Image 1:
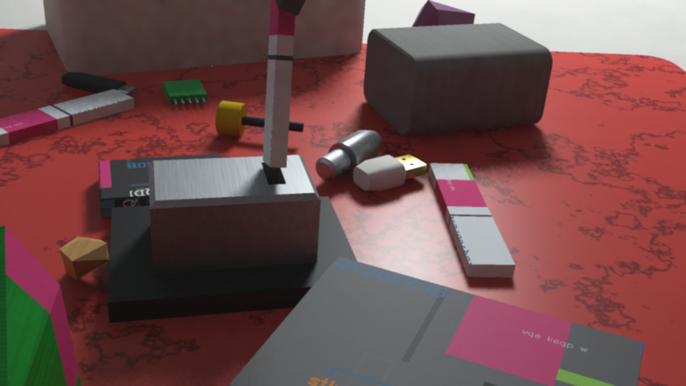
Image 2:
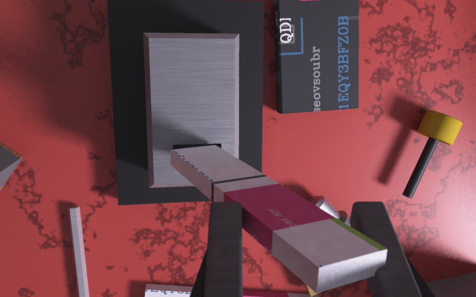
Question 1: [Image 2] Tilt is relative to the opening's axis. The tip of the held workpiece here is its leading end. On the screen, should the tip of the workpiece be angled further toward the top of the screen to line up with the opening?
No
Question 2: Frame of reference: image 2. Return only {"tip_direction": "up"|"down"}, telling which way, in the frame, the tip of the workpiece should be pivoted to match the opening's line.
{"tip_direction": "down"}
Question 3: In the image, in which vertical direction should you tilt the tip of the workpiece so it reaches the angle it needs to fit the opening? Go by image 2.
Down
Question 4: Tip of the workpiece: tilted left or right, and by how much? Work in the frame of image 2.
Left by 18°
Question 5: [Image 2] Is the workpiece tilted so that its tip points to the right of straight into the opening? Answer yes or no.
no
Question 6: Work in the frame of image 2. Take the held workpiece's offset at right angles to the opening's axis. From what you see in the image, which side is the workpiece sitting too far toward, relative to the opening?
The left
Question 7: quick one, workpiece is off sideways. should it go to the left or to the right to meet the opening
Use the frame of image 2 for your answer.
to the right
